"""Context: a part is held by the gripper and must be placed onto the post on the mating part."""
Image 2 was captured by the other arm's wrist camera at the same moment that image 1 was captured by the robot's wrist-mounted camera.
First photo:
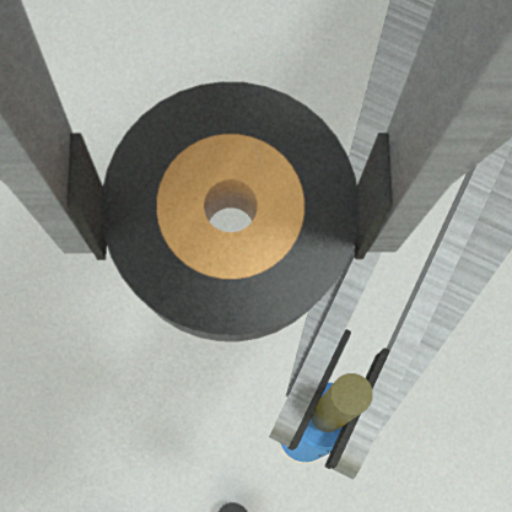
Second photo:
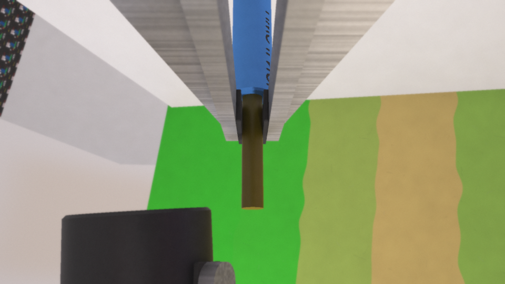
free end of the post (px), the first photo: (352, 393)
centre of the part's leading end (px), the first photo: (230, 230)
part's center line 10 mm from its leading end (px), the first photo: (230, 218)
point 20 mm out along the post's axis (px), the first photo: (373, 375)
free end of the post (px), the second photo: (252, 208)
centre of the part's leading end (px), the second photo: (140, 211)
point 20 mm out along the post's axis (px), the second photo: (252, 282)
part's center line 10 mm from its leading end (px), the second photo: (141, 252)
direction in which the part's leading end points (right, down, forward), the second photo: [-0.06, -0.98, 0.16]
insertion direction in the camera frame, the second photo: [0.00, -0.96, 0.28]
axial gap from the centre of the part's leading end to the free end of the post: 2.3 mm
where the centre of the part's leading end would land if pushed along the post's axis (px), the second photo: (141, 201)
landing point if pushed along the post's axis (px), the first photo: (230, 235)

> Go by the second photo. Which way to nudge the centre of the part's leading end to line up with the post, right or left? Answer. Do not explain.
right

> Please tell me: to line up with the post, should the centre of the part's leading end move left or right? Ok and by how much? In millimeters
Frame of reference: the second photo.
29.3 mm right

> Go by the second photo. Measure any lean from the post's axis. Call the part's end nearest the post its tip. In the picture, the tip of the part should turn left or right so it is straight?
right

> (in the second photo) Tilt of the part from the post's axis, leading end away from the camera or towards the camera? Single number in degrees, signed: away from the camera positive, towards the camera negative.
-6

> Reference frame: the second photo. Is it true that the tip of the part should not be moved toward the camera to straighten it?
Yes

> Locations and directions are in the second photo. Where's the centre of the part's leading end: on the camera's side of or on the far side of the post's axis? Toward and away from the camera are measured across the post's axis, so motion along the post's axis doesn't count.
camera's side
